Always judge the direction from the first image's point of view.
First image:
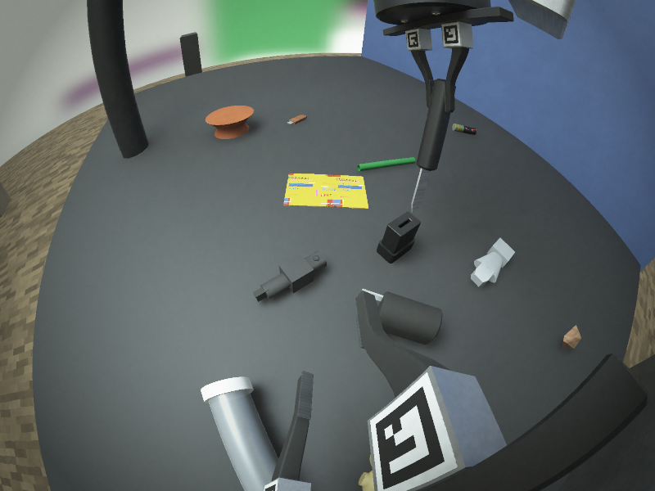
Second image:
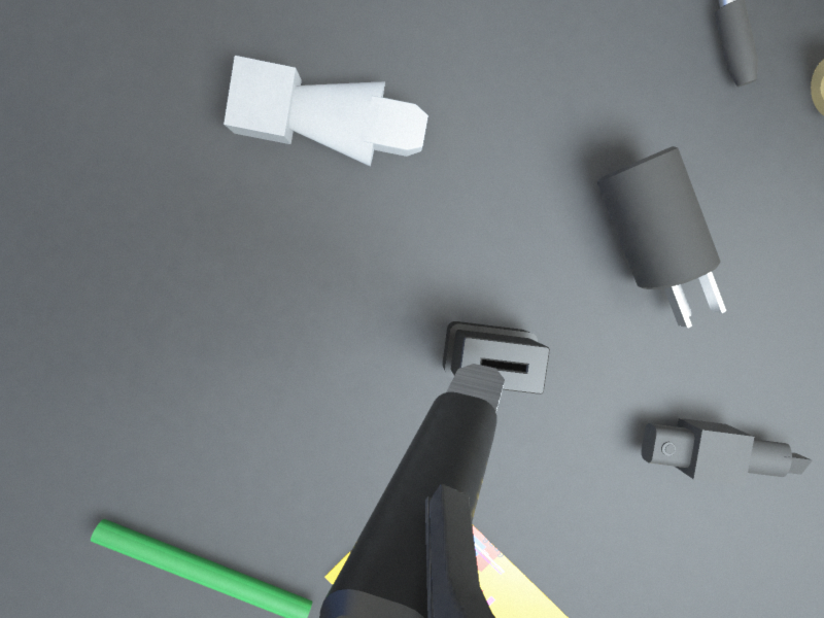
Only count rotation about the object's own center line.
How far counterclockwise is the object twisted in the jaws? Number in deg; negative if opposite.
20
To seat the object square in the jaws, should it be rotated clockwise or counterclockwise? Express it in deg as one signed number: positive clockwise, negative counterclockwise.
20
